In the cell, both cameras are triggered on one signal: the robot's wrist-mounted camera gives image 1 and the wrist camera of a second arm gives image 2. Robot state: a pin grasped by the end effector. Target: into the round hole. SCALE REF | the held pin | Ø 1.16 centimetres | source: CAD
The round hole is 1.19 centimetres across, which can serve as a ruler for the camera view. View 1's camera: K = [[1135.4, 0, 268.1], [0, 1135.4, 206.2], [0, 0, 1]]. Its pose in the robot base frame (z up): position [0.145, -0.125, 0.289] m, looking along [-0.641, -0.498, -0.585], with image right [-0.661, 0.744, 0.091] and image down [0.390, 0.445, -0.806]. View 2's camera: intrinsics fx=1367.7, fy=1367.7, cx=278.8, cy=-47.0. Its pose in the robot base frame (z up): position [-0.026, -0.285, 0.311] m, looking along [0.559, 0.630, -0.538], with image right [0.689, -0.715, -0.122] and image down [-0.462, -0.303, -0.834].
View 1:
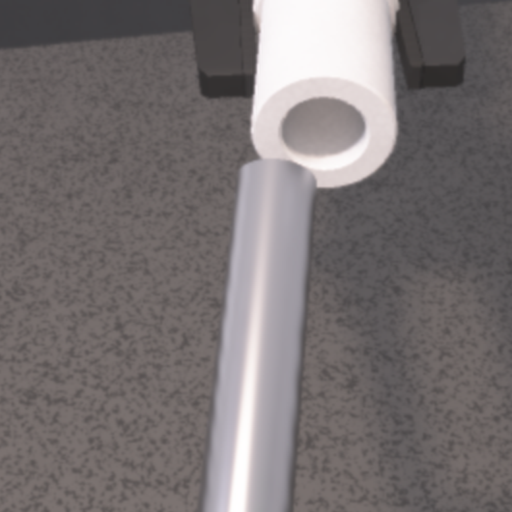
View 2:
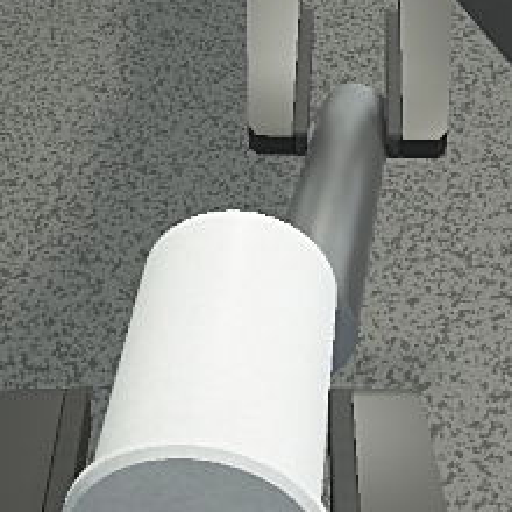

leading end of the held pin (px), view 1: (276, 181)
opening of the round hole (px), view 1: (324, 134)
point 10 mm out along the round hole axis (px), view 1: (323, 180)
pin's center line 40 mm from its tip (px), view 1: (250, 449)
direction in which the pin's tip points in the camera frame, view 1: [0.08, -0.84, 0.54]
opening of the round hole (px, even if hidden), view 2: (239, 286)
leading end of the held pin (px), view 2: (304, 330)
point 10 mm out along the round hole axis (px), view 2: (250, 224)
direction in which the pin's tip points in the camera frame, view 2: [-0.13, 0.20, -0.97]
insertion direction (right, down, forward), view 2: [-0.09, 0.46, -0.88]
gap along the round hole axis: 1.8 mm
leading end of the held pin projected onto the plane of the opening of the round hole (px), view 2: (303, 342)
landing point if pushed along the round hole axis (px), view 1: (277, 173)
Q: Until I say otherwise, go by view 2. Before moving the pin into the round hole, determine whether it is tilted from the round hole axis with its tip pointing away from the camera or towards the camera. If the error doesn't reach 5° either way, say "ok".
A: towards
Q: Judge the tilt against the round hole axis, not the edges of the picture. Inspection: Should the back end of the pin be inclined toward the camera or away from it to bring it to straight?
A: The back end should be inclined 16° toward the camera.
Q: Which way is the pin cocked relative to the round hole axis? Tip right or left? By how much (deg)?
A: left, 4°
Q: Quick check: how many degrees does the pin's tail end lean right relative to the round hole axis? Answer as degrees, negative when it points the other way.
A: +4
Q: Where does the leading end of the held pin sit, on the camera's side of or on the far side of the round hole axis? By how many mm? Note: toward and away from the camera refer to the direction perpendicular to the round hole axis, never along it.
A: far side, 6.5 mm
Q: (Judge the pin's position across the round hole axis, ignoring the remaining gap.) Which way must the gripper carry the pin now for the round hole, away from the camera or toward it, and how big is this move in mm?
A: Toward the camera, 6.5 mm.
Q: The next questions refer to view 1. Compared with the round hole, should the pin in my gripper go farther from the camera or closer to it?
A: It should go closer to the camera.
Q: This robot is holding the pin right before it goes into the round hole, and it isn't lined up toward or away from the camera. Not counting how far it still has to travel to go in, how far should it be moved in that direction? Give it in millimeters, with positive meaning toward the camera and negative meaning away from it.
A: +7.5 mm
